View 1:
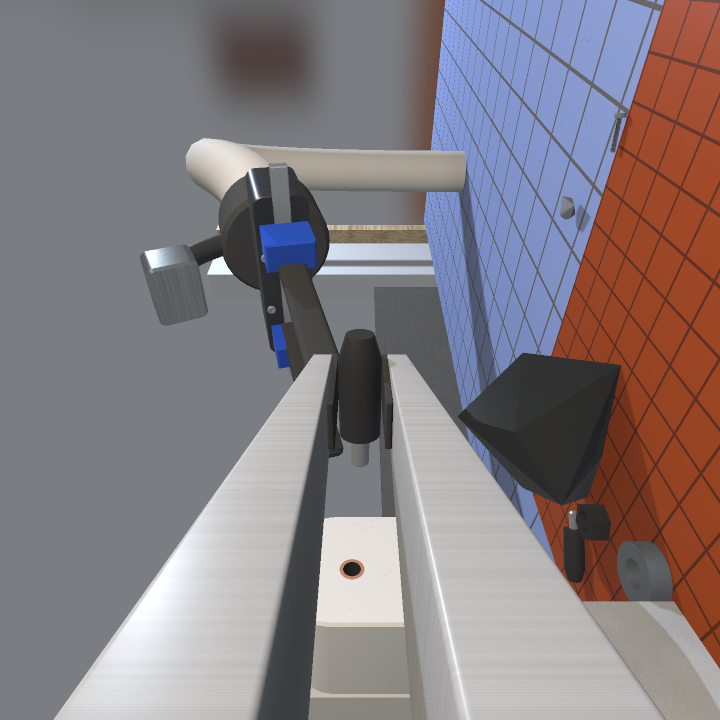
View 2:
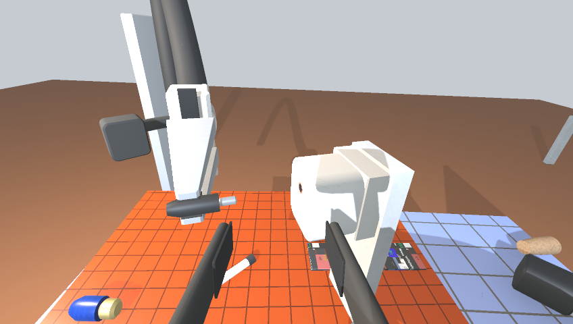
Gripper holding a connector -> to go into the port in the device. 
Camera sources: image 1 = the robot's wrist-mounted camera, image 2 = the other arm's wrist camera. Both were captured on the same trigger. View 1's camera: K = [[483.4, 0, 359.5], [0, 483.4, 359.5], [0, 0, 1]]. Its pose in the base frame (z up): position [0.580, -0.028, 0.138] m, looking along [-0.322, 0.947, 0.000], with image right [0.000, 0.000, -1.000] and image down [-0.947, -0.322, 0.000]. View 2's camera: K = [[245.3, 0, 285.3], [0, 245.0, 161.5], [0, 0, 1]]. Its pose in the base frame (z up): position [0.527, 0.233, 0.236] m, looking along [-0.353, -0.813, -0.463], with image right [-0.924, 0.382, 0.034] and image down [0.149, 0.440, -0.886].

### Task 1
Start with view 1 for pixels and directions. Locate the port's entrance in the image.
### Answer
[352, 569]
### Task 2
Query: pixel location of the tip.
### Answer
[360, 463]
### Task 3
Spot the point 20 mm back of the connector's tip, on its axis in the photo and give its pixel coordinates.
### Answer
[360, 405]
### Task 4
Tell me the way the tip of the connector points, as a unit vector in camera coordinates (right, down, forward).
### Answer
[0.00, 0.91, 0.42]
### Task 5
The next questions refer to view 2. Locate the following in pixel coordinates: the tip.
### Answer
[236, 199]
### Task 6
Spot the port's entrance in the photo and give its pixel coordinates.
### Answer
[300, 187]
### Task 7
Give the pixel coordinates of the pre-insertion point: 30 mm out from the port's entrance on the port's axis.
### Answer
[258, 193]
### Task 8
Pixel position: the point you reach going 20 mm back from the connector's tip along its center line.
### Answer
[204, 204]
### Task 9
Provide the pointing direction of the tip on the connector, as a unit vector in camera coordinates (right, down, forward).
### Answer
[0.96, -0.10, 0.27]
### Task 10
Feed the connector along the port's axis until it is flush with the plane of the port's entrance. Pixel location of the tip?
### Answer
[299, 190]
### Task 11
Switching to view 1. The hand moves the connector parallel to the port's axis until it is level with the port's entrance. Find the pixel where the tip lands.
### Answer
[360, 570]
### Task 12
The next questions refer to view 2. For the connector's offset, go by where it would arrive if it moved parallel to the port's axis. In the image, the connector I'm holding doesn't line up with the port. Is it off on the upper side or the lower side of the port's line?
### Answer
lower
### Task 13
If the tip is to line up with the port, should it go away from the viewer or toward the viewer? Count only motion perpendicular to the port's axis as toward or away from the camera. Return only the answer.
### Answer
Toward
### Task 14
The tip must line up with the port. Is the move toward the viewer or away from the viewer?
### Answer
Toward
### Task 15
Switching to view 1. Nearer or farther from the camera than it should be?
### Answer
nearer
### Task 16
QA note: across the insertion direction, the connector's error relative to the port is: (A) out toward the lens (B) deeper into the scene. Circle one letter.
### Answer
A
